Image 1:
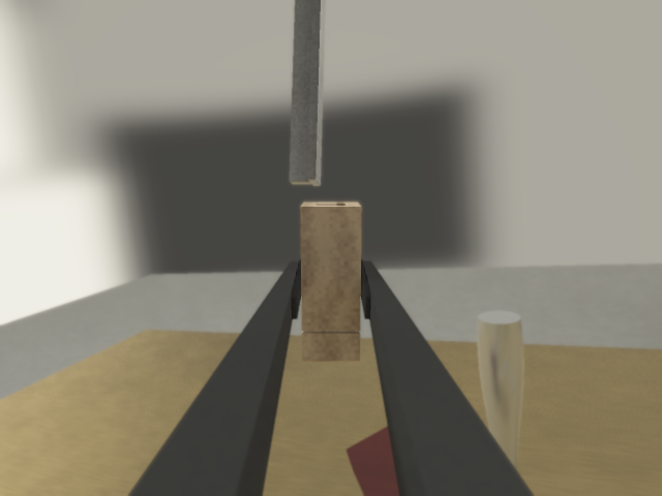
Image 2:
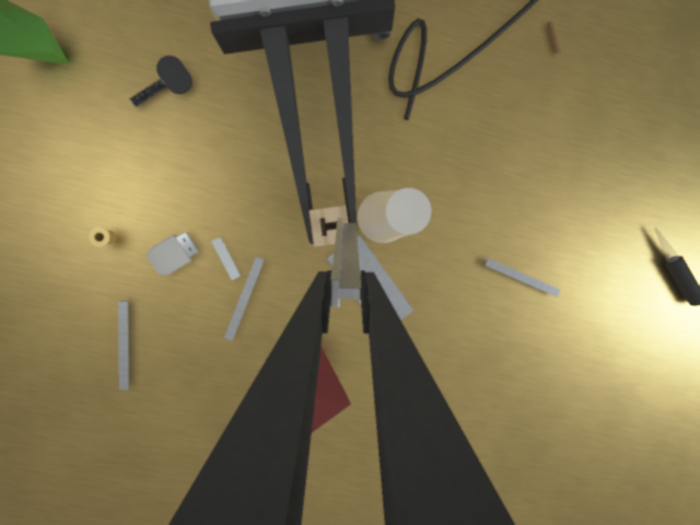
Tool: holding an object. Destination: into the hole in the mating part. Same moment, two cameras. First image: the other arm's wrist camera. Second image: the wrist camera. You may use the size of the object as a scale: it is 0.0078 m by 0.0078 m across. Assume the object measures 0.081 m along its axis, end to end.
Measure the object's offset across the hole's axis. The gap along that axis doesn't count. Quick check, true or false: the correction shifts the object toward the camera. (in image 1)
True

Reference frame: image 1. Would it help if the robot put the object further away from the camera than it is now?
No

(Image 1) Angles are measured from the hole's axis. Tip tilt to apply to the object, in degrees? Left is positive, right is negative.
-2°

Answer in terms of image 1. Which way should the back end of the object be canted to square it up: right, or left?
It should be canted left.

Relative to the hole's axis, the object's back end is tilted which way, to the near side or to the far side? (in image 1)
Far side

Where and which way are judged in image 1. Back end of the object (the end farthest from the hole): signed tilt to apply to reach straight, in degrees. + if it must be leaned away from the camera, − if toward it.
-13°

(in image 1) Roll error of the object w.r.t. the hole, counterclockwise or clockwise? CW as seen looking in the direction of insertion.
Clockwise
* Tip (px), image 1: [304, 183]
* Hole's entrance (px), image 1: [330, 204]
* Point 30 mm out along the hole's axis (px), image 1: [330, 90]
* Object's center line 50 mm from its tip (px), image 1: [309, 8]
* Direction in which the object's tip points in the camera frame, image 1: [-0.03, 1.00, -0.06]
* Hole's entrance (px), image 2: [329, 226]
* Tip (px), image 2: [346, 226]
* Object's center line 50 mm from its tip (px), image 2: [346, 260]
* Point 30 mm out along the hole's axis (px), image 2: [326, 224]
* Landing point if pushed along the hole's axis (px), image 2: [346, 226]
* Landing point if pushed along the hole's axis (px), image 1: [304, 203]
